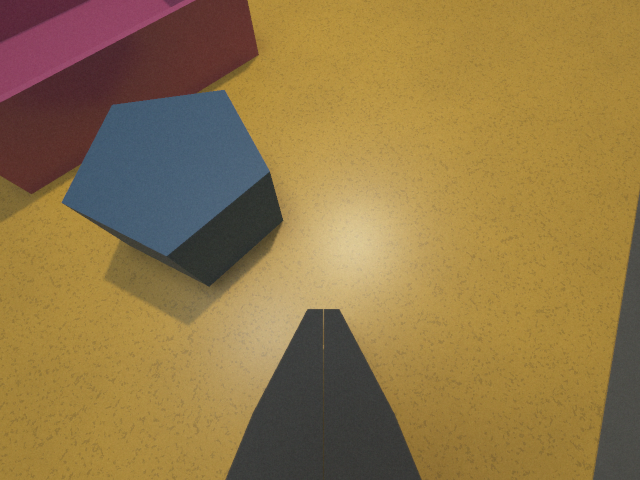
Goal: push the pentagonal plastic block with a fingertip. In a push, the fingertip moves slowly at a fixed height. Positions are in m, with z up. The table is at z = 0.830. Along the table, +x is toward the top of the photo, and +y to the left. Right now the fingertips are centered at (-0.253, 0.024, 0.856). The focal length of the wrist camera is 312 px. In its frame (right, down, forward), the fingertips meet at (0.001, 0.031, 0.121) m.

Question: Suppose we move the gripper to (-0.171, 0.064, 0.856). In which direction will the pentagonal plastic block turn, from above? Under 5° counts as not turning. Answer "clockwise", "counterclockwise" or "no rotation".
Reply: counterclockwise

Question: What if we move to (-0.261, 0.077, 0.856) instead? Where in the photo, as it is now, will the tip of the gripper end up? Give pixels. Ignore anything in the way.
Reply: (183, 340)
